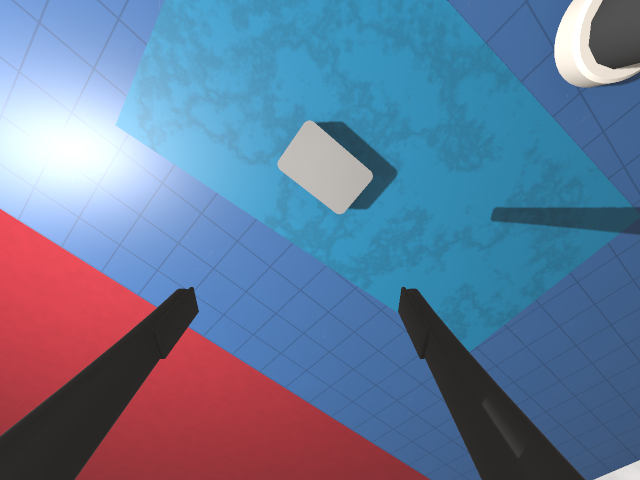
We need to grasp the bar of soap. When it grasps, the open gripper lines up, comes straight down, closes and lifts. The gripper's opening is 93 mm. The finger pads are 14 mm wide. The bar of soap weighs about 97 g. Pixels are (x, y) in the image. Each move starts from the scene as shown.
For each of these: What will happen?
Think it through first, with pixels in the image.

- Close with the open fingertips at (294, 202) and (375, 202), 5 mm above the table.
Way in: clear.
The fingers overlap it by 20 mm from their tips.
They meet a corner or a slope.
That's too steep for friction to hold.
Answer: It slips out as the fingers close.

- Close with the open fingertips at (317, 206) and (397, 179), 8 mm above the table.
Way in: clear.
The fingers overlap it by 17 mm from their tips.
They meet a corner or a slope.
That's too steep for friction to hold.
Answer: It slips out as the fingers close.

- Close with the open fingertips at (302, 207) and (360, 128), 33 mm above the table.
Way in: clear.
Between the pads: nothing. They close 8 mm short of it.
Answer: The fingers miss it, and close on air.

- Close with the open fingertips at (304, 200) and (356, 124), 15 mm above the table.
Way in: clear.
The fingers overlap it by 11 mm from their tips.
Width at the pads: 55 mm
Once gripped, the pads press on it head-on.
Weight: about 97 g
Center of mass: (325, 169), 0 mm horizontally from the middle of where it's gripped
The pads can hold that.
Answer: It's held firmly, and lifts cleanly.

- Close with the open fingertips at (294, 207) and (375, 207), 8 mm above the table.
Way in: clear.
The fingers overlap it by 18 mm from their tips.
They meet a corner or a slope.
That's too steep for friction to hold.
Answer: It slips out as the fingers close.

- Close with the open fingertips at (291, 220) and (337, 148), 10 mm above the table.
Way in: a finger hits the bar of soap at (334, 143).
Answer: A finger hits the bar of soap on the way in.
